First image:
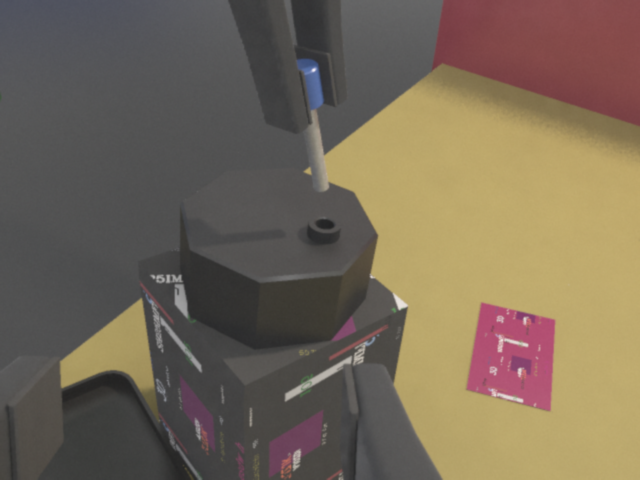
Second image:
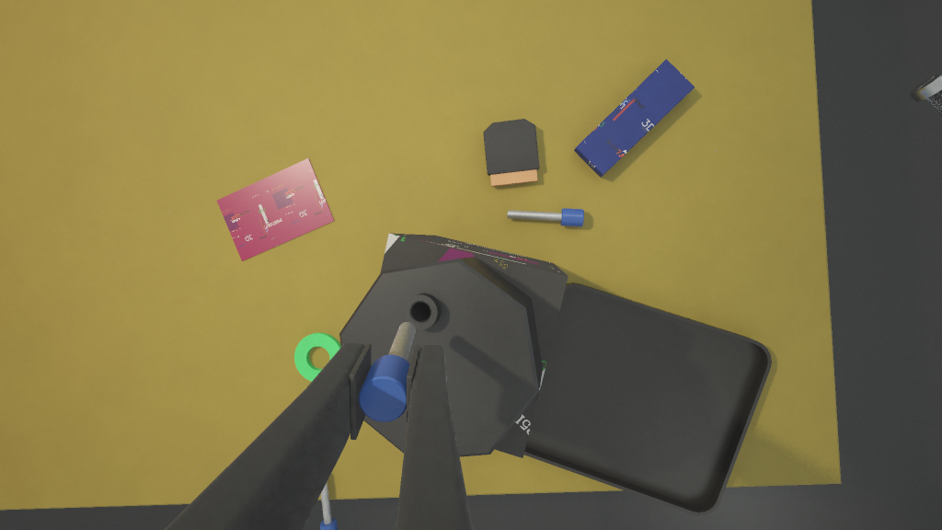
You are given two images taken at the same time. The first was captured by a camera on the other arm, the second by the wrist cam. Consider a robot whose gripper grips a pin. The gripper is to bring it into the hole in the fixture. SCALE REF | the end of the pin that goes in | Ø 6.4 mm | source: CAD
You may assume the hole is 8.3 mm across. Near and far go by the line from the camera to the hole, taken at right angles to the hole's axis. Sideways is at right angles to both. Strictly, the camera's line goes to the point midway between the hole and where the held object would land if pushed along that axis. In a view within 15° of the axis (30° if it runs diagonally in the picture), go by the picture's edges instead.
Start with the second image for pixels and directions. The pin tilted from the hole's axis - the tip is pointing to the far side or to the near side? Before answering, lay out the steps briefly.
Tip at x=407, y=329
50 mm back along its center line: x=386, y=390
If it were straight, that would be at x=349, y=360
The difference has a component of 17.8 px to the near side
At about 3.38 px/mm, that's 17.8 / 3.38 = 5.3 mm
Its back end leans asin(5.3 / 50) = 6° that way, so its tip points to the far side
Answer: far side
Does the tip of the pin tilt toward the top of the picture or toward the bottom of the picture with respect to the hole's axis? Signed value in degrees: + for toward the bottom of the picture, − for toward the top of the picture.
-14
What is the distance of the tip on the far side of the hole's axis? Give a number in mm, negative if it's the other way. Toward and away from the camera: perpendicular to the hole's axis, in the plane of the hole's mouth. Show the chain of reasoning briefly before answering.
The second image: tip at x=407, y=329, hole at x=420, y=312
The first image: tip at x=321, y=187, hole at x=324, y=223
Let g be the gap along the axis, d the offset away from the second image's camera, and s the offset downward in the second image
s ≈ 3.9 mm
In the second image it looks 7.2 mm out along the axis: 0.32 g + 0.95 d - 0.03 s = 7.2
In the first image it looks 14.7 mm out along the axis: 0.82 g + 0.57 d + 0.06 s = 14.7
Solving: g = 16.0 mm, d = 2.3 mm
Answer: 2.3
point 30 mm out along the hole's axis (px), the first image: x=333, y=163
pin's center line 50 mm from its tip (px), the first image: x=302, y=80
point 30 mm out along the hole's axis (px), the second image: x=395, y=323
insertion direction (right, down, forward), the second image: [0.19, -0.04, 0.98]
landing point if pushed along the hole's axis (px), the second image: x=419, y=323
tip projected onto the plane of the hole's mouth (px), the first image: x=317, y=218
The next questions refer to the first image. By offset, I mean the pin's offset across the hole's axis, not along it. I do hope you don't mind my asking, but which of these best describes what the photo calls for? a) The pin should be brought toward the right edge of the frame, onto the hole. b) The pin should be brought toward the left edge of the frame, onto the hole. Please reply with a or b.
a
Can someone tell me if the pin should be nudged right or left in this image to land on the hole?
It should be nudged right.
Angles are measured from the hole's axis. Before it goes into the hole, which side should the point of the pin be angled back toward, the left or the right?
It should be angled back toward the left.
